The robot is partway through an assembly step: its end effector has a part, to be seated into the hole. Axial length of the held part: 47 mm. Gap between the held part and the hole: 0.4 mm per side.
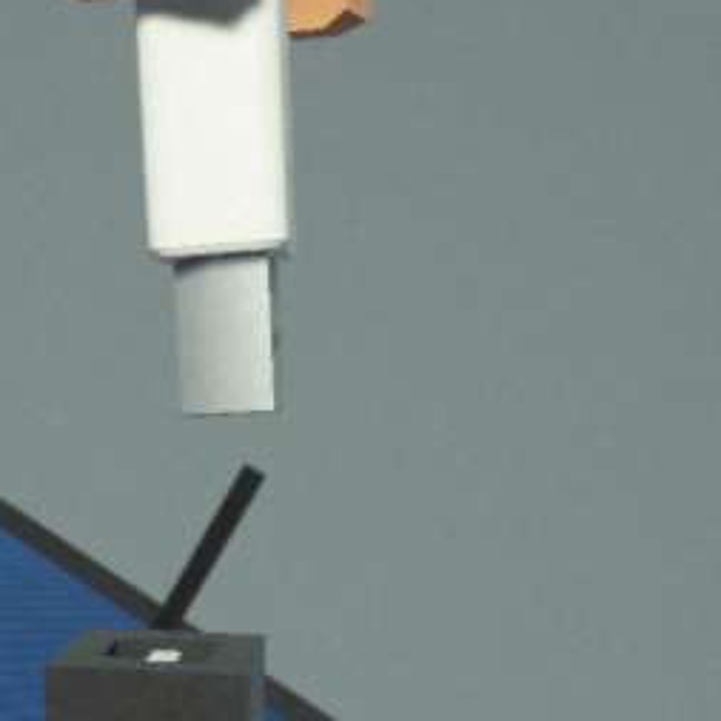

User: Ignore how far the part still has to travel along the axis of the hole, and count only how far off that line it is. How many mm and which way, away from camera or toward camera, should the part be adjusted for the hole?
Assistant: 9.2 mm toward the camera.
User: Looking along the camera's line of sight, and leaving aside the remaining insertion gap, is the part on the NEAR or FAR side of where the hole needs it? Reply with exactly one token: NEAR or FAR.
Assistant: FAR
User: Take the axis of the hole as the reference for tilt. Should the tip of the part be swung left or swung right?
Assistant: It should be swung left.
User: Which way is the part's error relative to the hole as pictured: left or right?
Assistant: Right
